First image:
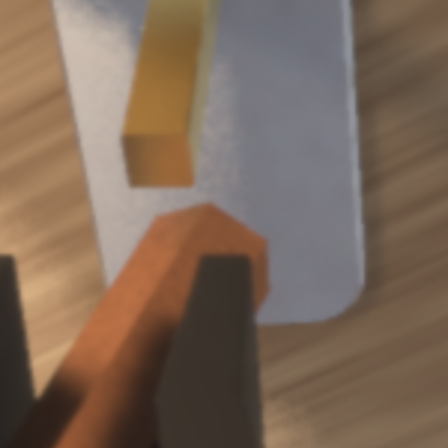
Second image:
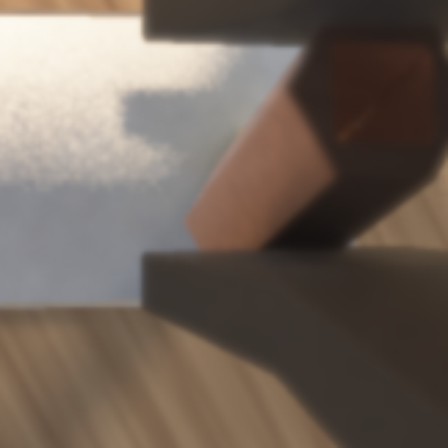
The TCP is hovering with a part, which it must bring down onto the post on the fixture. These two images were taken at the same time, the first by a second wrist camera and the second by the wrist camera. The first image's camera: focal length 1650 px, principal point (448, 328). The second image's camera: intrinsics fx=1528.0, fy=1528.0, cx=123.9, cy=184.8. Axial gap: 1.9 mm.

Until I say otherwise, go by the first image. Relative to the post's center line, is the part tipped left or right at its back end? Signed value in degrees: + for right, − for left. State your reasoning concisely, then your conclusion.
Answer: Leading end at (214, 251)
20 mm back along its center line: (130, 392)
If it were straight, that would be at (197, 395)
The difference has a component of 66.2 px left
At about 11.4 px/mm, that's 66.2 / 11.4 = 5.8 mm
Its back end leans asin(5.8 / 20) = 17° that way, so its leading end points right
Answer: -17

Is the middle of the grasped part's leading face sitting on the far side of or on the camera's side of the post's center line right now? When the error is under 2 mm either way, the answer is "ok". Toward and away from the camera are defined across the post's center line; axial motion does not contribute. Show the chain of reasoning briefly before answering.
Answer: The first image: leading end at (214, 251), post at (157, 161)
The second image: leading end at (254, 225), post at (352, 174)
Let g be the gap along the axis, d the offset away from the first image's camera, and s the offset to the right in the first image
s ≈ 6.5 mm
In the first image it looks 7.6 mm out along the axis: 0.61 g + 0.8 d - 0.03 s = 7.6
In the second image it looks -7.7 mm out along the axis: 0.3 g - 0.95 d - 0.03 s = -7.7
Solving: g = 1.7 mm, d = 8.4 mm
Answer: Far side

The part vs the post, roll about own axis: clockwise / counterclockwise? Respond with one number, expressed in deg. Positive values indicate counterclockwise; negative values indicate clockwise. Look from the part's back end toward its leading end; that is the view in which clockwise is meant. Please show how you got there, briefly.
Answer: Across its leading end, its midline runs from (160, 239) to (269, 263)
Matched to the post, that would run from (160, 241) to (269, 261)
So it's rolled about 3° clockwise
Answer: -3

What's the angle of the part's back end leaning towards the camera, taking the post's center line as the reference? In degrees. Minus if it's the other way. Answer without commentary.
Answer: -5

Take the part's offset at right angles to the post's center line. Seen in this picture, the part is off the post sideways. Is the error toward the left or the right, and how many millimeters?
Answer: Toward the right, 6.5 mm
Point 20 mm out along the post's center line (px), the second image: (426, 188)
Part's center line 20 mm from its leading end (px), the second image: (307, 170)
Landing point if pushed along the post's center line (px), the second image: (250, 223)
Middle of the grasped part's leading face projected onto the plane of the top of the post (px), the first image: (216, 239)
